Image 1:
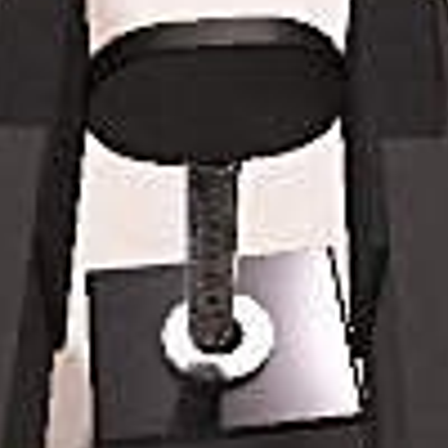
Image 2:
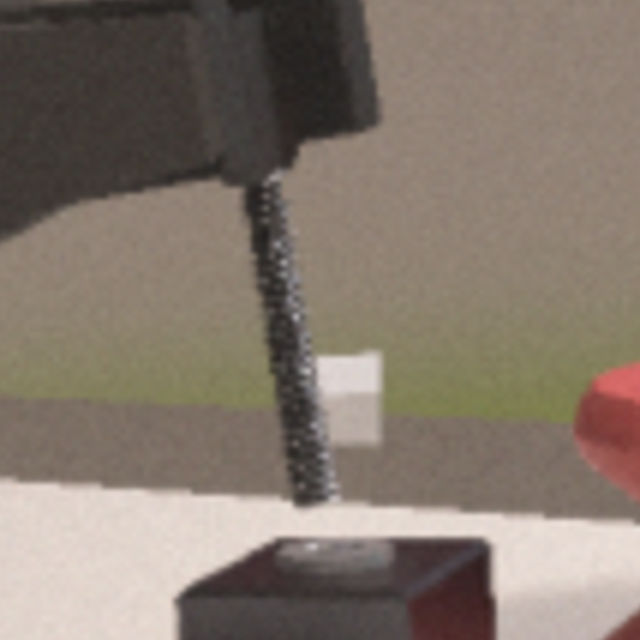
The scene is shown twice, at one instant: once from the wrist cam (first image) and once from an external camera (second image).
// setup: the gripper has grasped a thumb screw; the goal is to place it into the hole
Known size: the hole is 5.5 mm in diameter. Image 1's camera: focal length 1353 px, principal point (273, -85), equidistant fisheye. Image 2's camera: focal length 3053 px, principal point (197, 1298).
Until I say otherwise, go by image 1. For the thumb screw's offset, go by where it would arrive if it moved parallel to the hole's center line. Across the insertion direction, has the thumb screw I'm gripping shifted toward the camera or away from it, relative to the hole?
It has shifted toward the camera.

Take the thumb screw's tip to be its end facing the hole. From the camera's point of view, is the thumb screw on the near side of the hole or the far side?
The near side.

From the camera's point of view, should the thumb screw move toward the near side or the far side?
Toward the far side.

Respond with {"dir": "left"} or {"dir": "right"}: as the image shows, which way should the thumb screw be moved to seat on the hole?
{"dir": "right"}

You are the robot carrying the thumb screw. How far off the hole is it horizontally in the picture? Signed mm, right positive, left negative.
-0.8 mm

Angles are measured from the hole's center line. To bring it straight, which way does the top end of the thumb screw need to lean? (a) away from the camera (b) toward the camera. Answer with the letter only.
a

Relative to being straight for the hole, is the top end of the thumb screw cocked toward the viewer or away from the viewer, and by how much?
Toward the viewer, 7.1°

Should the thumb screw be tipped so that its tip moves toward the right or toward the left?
Its tip should move toward the right.

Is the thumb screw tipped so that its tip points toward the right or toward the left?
Its tip points toward the left.

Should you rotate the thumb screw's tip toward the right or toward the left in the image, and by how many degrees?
Toward the right, 2.8°
